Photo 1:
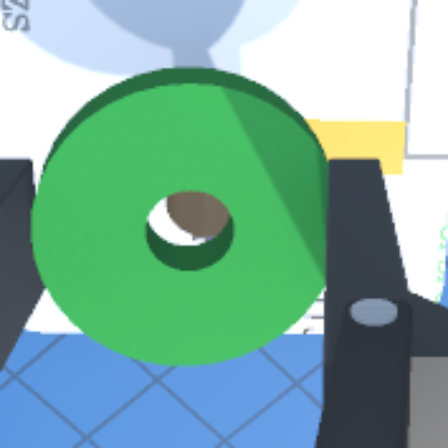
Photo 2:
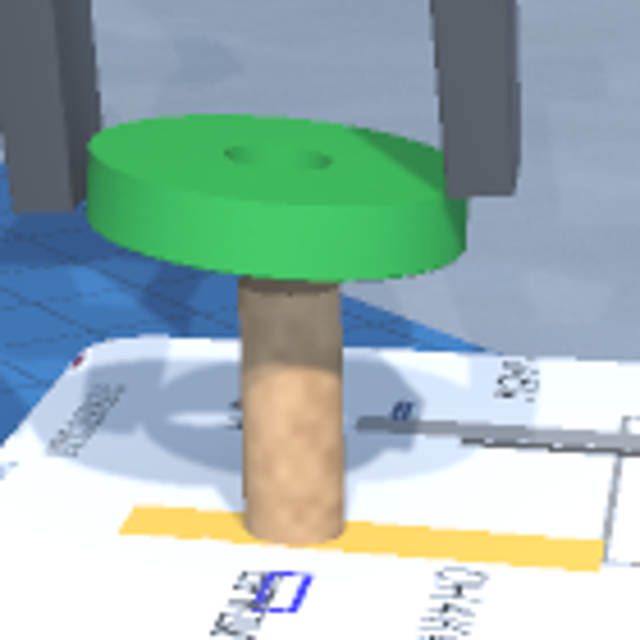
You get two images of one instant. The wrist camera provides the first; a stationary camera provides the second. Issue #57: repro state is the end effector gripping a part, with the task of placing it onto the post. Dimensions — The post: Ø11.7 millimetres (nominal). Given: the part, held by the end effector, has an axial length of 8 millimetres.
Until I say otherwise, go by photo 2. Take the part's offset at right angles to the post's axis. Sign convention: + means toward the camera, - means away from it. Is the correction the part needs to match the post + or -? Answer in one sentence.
The correction is +.
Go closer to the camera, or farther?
Closer.
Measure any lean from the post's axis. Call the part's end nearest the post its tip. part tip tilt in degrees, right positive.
-5
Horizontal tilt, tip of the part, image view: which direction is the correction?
Right
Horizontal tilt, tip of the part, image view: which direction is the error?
Left
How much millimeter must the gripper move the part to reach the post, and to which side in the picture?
2 mm to the right
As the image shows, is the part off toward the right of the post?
No
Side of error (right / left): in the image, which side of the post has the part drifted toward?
Left
